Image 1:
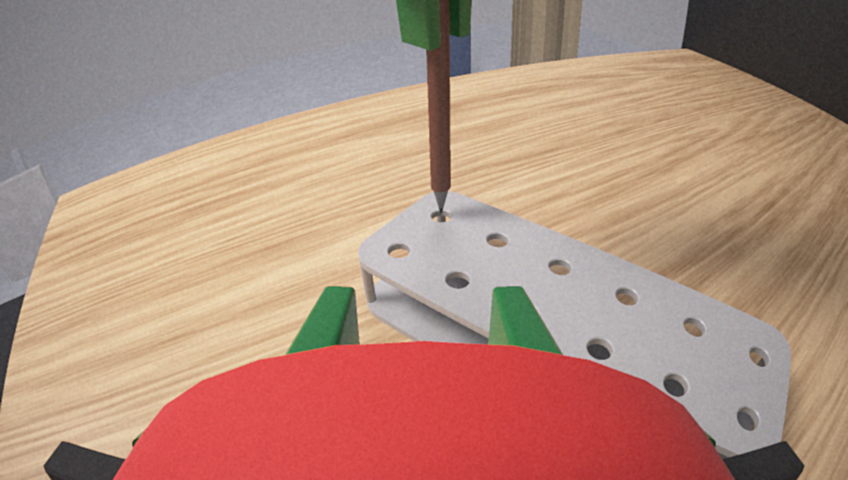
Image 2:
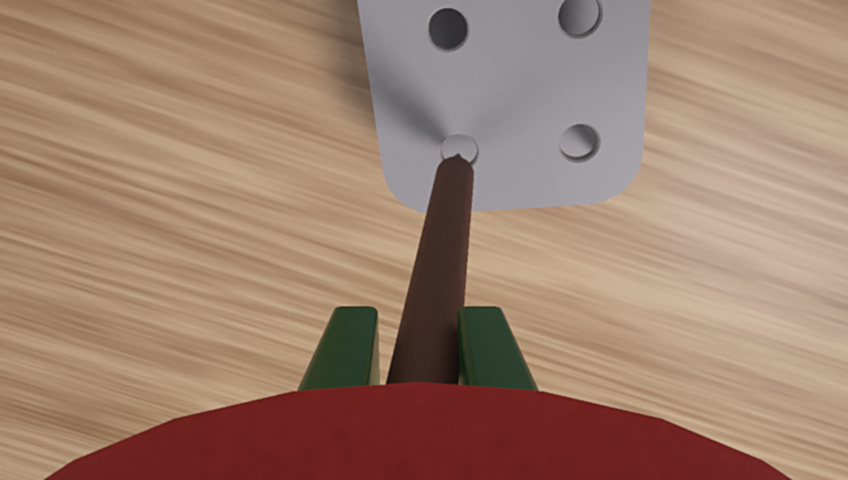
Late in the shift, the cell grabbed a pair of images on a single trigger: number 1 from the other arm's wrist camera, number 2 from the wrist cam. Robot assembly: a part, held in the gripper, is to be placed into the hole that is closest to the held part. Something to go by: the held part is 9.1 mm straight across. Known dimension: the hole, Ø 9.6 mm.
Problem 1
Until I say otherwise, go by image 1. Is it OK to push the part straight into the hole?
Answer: Yes. It's lined up and straight, so slide it straight in.
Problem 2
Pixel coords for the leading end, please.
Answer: [441, 213]
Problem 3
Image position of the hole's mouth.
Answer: [441, 215]
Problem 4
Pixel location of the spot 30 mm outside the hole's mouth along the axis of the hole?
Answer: [440, 159]
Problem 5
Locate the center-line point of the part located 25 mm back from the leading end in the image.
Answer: [440, 166]
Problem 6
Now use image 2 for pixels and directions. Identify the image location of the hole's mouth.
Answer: [458, 152]
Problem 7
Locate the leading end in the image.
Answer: [458, 154]
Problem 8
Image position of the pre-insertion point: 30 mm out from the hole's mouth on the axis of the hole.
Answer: [451, 196]
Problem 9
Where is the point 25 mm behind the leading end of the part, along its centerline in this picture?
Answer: [452, 191]
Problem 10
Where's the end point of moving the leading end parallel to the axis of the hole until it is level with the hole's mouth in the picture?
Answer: [458, 153]
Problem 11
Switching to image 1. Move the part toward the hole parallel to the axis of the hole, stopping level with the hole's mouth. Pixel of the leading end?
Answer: [441, 215]
